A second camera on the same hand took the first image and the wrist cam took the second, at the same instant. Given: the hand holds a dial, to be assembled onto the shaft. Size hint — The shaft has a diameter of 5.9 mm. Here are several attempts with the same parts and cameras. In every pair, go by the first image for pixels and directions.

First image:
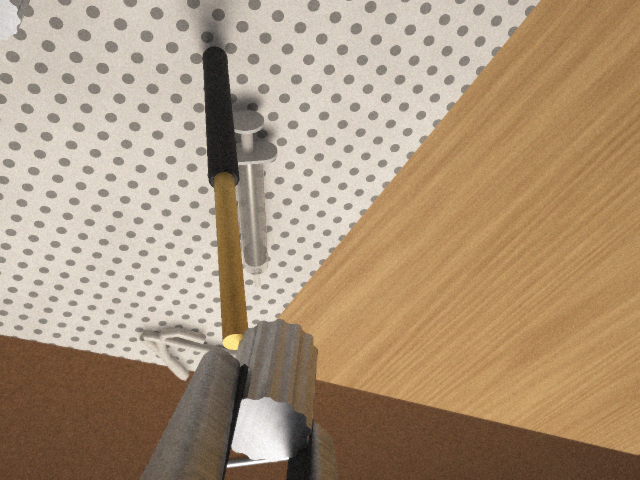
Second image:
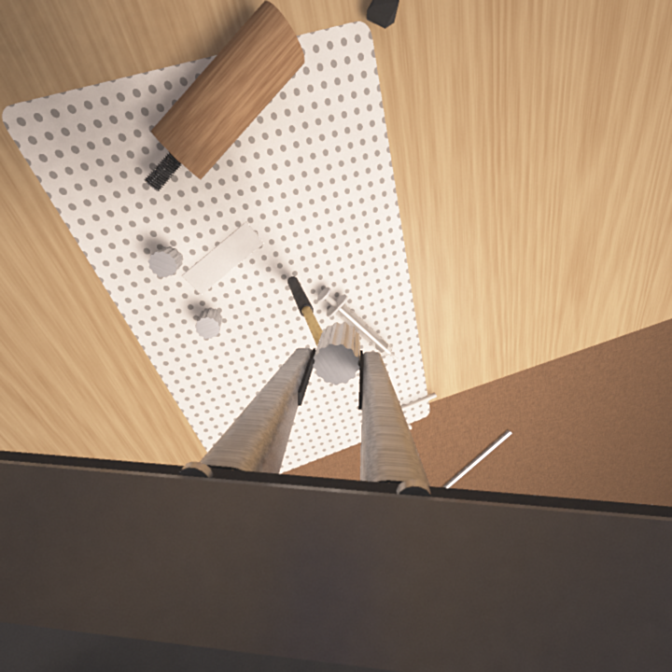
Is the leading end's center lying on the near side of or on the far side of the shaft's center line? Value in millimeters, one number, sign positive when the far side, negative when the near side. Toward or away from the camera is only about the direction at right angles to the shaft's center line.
-1.2

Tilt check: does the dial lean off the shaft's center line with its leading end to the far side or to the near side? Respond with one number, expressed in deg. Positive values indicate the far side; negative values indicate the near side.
14.4

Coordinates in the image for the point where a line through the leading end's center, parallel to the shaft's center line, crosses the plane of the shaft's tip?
[276, 333]

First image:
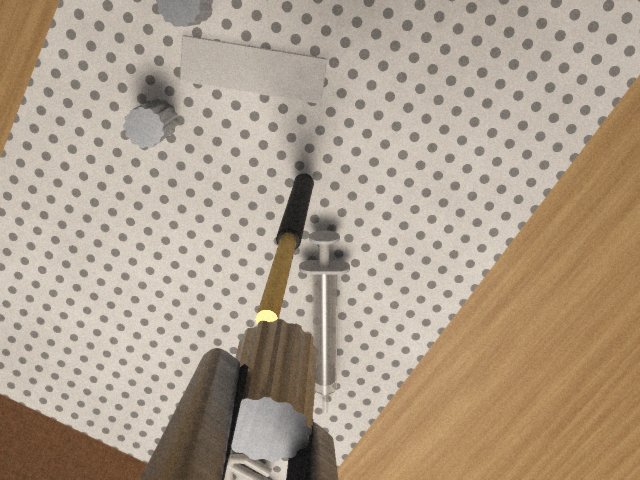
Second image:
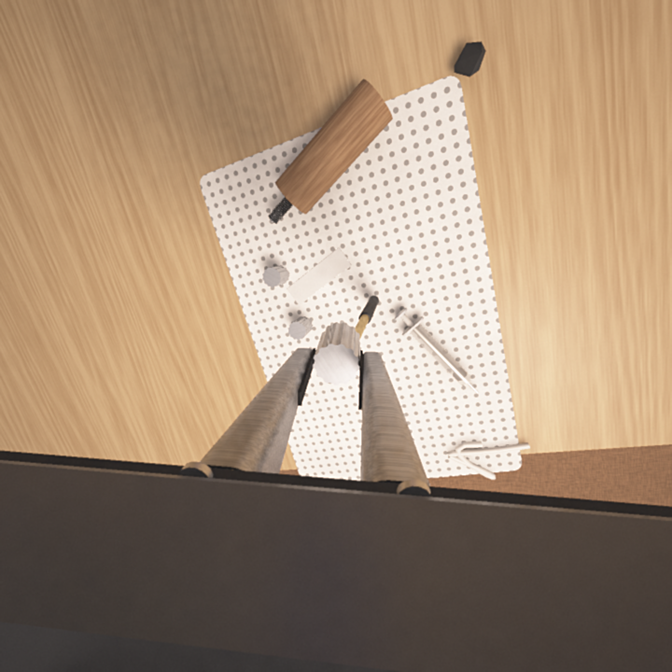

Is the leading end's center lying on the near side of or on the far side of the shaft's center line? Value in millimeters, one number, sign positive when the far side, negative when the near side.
-8.8

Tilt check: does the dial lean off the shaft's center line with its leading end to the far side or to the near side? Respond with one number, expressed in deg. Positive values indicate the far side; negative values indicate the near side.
-9.0

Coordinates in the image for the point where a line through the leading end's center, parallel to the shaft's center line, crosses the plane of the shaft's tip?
[290, 294]

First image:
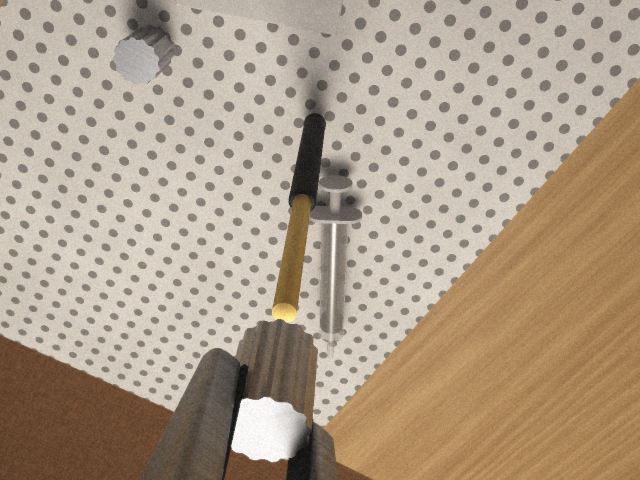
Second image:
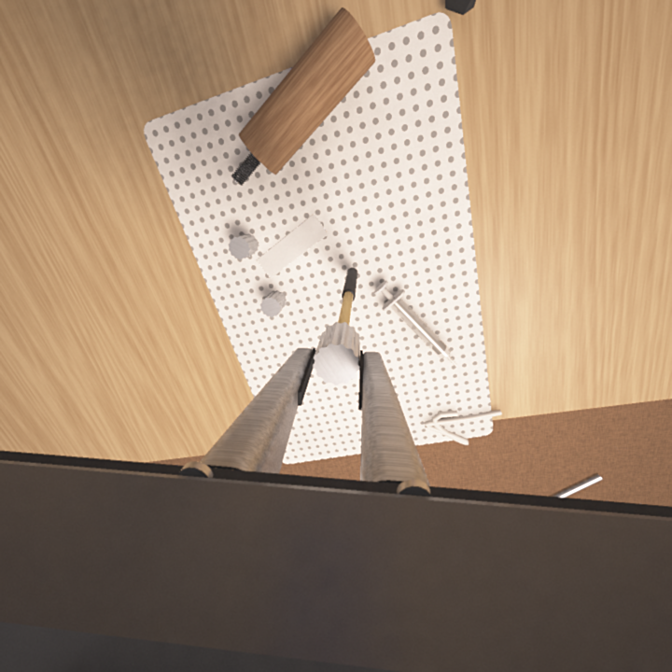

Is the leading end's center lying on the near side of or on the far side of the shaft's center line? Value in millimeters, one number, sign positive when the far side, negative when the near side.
0.0

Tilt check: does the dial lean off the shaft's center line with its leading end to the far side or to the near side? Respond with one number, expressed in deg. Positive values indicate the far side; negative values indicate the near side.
0.0

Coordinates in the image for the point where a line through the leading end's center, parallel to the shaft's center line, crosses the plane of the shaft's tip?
[284, 312]
